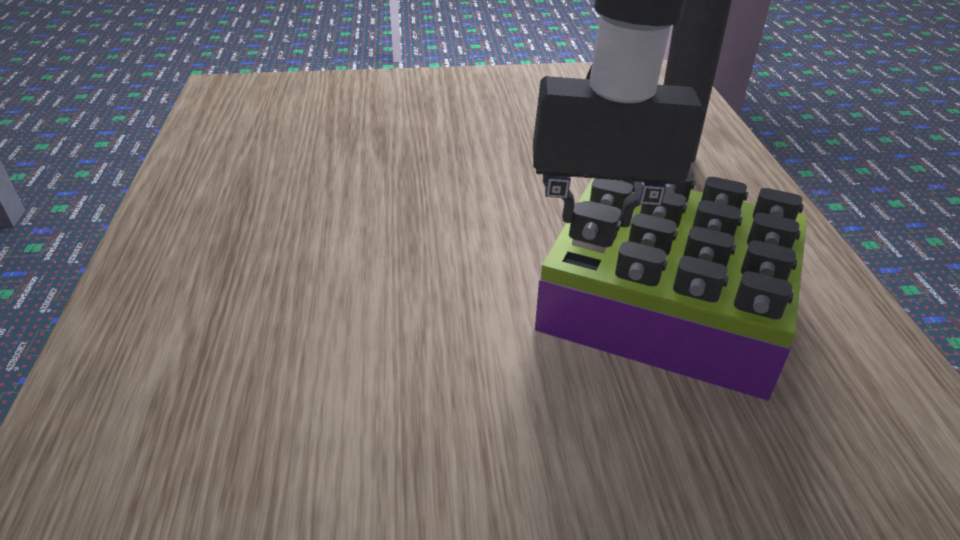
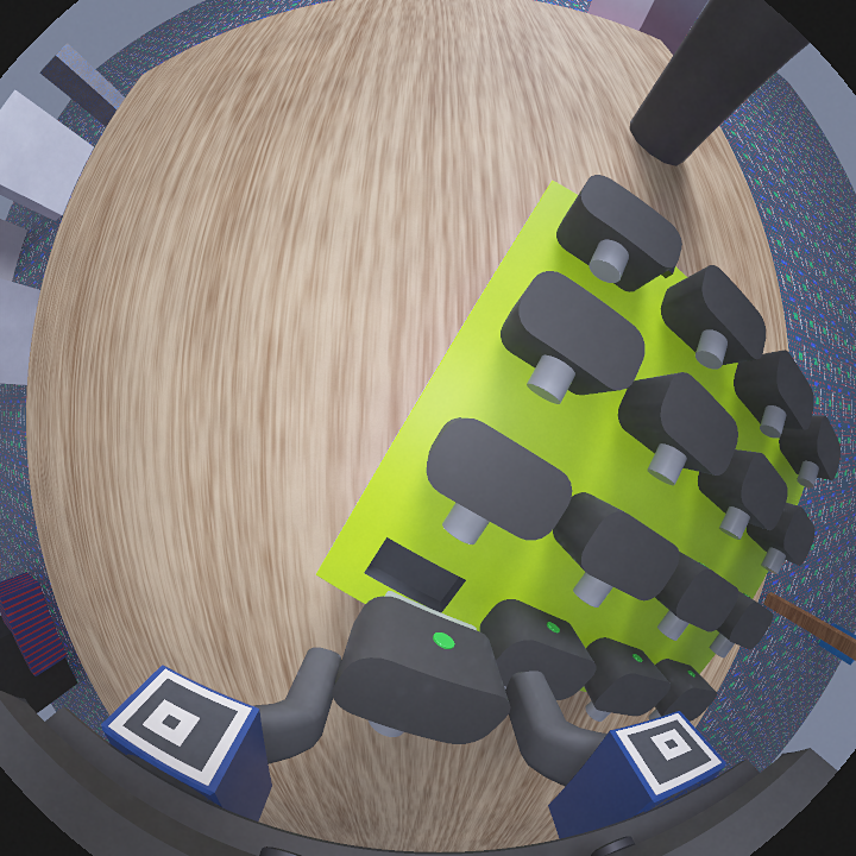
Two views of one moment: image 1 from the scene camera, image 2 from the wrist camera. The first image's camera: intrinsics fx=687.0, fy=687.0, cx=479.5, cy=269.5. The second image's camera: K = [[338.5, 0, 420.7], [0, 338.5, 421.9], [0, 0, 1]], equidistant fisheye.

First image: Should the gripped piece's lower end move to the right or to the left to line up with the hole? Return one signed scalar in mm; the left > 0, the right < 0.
4.6
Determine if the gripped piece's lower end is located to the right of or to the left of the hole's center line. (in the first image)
Right
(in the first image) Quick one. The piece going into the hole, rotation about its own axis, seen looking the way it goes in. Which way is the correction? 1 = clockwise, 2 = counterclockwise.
1
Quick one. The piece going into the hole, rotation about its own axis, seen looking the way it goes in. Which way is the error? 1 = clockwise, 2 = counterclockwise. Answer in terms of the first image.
2
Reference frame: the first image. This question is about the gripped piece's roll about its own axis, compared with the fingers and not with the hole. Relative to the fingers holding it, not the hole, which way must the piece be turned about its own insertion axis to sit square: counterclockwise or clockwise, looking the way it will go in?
Counterclockwise
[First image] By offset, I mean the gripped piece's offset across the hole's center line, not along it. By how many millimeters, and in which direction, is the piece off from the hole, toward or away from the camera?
4.1 mm toward the camera
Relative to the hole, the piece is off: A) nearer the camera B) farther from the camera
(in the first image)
A
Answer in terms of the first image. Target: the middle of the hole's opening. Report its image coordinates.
[581, 260]
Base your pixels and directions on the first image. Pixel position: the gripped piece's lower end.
[589, 245]
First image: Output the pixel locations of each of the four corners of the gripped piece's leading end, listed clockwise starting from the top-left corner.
[576, 237], [606, 245], [603, 253], [572, 245]
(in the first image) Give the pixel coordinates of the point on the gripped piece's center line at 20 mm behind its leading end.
[593, 225]
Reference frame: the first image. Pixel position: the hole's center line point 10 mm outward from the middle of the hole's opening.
[583, 251]
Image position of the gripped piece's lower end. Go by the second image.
[421, 625]
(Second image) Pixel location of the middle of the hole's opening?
[414, 577]
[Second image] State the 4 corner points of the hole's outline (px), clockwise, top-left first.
[386, 536], [466, 580], [440, 613], [363, 573]
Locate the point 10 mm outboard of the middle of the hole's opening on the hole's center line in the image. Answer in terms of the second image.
[412, 592]
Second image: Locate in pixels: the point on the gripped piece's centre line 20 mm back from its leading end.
[422, 671]
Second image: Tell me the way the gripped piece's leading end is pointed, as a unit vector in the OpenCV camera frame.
[-0.01, -0.01, 1.00]
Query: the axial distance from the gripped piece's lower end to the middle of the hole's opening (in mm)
19.9 mm
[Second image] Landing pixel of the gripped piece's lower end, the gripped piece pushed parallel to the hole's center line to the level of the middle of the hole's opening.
[424, 591]
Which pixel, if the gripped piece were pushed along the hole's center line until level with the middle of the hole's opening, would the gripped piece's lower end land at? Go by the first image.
[587, 264]
